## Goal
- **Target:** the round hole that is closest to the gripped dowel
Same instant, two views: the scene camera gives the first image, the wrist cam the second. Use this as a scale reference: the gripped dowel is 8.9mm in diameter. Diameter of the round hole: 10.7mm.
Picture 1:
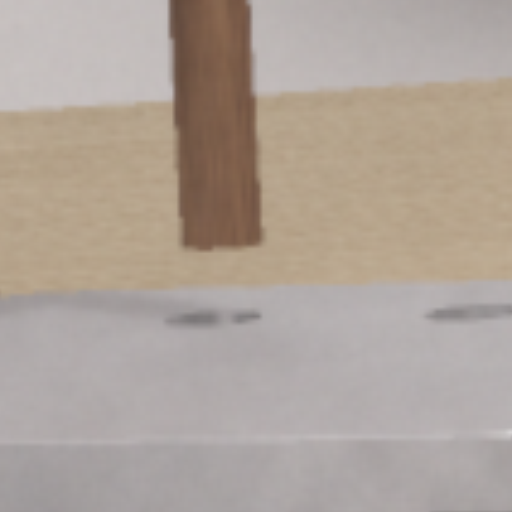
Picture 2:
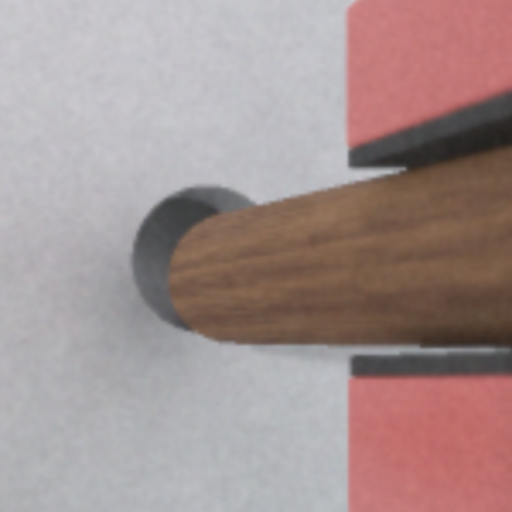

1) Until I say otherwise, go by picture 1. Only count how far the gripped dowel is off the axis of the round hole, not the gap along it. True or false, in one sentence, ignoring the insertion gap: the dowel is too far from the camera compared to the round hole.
True, it is too far from the camera.
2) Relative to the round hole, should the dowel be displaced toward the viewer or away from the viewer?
Toward the viewer
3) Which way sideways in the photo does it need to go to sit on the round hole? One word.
left
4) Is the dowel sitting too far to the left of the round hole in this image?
No
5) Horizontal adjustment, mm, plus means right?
-2 mm
